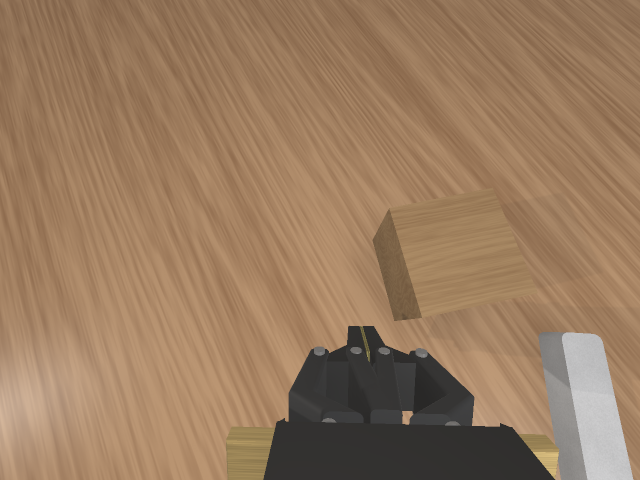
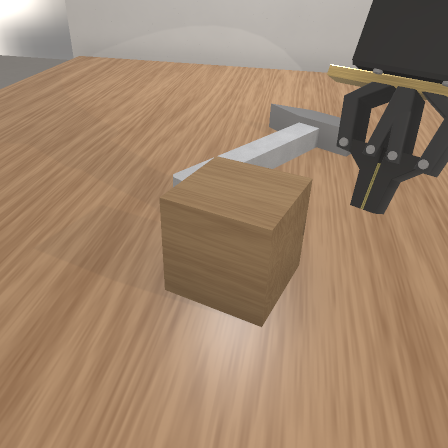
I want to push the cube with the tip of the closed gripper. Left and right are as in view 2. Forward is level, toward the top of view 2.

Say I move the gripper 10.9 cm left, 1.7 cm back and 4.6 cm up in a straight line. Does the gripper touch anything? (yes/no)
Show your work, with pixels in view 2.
Path of the gripper's tip: (367, 209) to (158, 133)
Height above the table: 4.5 cm to 9.1 cm
After 3.1 cm, a finger hits the cube at (305, 187).
Answer: yes
